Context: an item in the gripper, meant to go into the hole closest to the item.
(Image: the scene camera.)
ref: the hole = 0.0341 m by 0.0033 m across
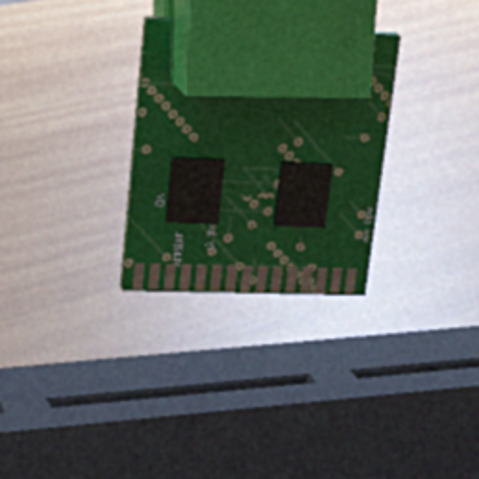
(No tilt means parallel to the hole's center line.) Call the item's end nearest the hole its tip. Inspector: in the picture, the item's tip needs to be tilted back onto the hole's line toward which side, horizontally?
Right
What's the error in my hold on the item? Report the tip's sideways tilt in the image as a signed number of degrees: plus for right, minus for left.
-7°
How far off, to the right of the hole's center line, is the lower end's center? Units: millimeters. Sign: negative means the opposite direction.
8.5
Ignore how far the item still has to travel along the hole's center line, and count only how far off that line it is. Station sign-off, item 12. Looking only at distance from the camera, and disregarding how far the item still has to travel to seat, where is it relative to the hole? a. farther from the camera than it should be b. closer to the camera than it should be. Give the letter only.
a
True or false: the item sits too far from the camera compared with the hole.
True
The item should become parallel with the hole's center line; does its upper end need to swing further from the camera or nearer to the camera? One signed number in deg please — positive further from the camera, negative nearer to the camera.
6
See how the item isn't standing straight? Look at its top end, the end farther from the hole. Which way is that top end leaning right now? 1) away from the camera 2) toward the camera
2
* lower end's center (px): (244, 292)
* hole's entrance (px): (182, 390)
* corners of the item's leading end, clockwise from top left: (119, 286), (362, 292), (365, 296), (121, 291)
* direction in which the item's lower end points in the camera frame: [-0.16, 0.90, 0.40]
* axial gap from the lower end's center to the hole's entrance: 12.6 mm
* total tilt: 10°
